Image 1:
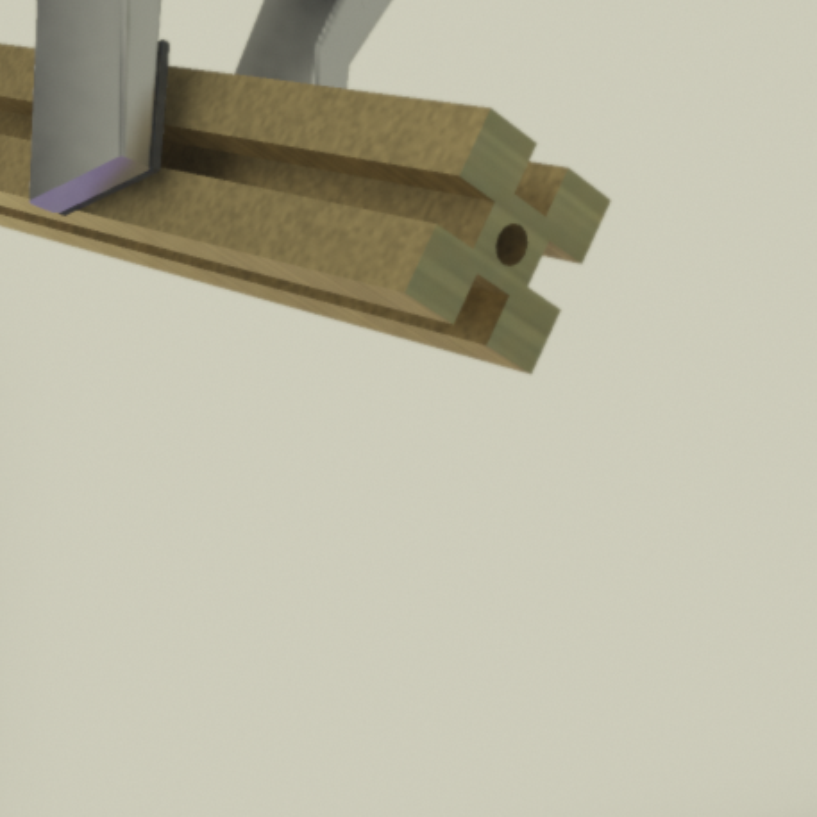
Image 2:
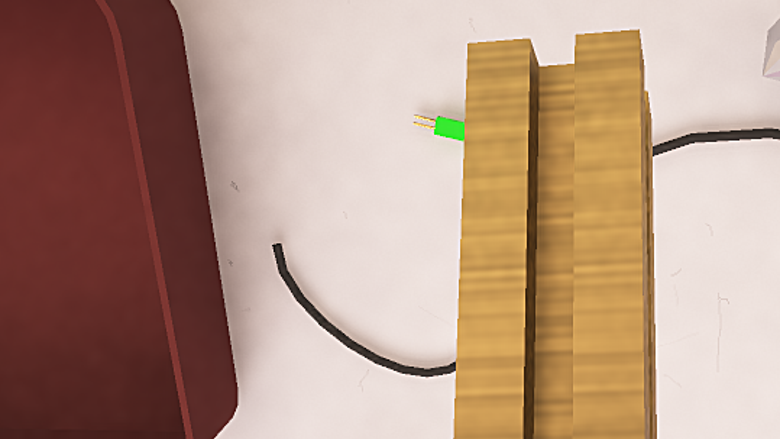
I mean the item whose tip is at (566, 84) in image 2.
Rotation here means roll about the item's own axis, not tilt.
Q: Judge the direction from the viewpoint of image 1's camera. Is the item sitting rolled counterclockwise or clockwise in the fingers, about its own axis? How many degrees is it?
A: Clockwise, 7.5°

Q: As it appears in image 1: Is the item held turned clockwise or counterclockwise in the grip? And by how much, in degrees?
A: Clockwise, 7.5°

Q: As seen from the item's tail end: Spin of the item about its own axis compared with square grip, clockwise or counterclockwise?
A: Counterclockwise
